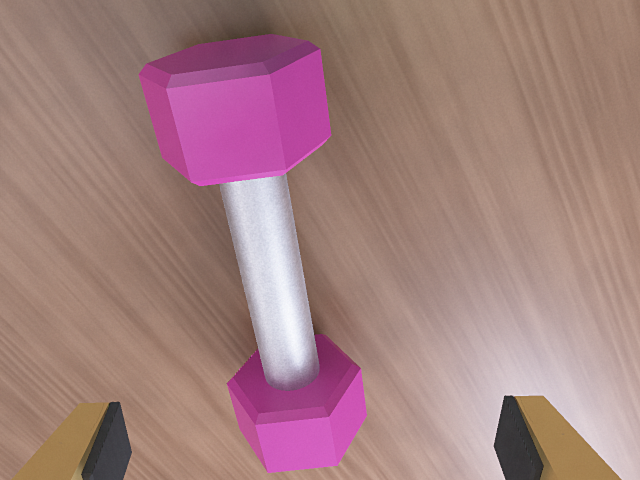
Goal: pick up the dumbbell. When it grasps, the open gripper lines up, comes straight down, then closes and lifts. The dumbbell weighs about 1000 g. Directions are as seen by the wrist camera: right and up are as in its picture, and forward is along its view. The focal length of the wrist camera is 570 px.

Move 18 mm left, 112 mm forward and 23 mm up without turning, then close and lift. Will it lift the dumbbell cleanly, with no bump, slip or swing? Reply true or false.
true

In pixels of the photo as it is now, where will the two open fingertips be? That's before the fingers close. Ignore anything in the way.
(176, 278) and (367, 276)
